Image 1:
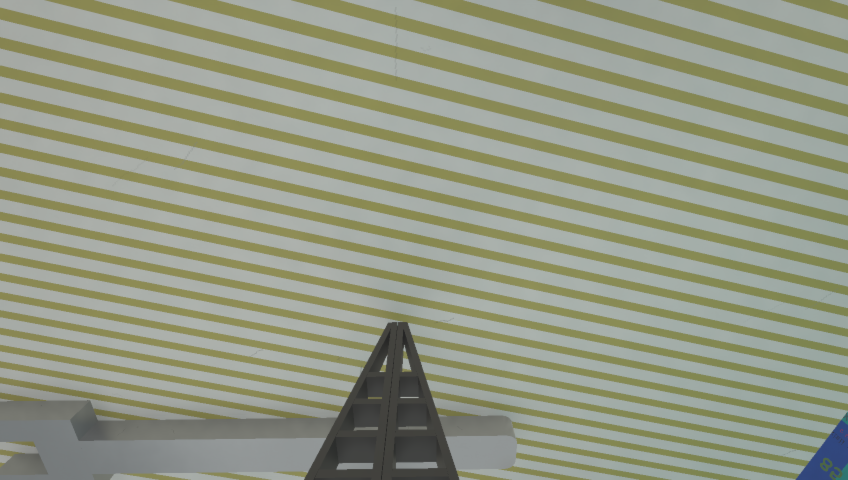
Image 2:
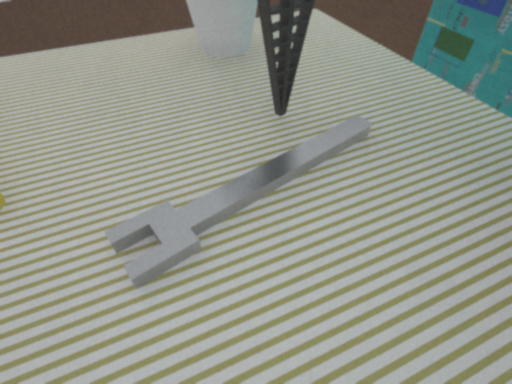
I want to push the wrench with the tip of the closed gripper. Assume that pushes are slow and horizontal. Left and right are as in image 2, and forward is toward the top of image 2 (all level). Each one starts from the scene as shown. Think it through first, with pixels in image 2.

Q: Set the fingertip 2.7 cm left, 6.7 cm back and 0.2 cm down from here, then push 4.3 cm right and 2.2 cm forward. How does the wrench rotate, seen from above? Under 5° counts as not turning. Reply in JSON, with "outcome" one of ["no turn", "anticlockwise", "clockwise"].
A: Center of mass: [255, 184]
Path: [249, 165] to [303, 146]
Looking along the push, its line passes 2.1 cm left of the center of mass.
The fingertip meets that side 79° from head-on, so it slides along it, and the force ends up near the center of mass.
Answer: {"outcome": "no turn"}

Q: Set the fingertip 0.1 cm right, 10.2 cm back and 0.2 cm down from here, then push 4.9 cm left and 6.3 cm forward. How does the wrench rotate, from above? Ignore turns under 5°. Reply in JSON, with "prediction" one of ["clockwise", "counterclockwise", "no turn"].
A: Center of mass: [255, 184]
Path: [290, 200] to [224, 142]
Looking along the push, its line passes 1.0 cm right of the center of mass.
Pushing on the right turns it counterclockwise.
Answer: {"prediction": "counterclockwise"}
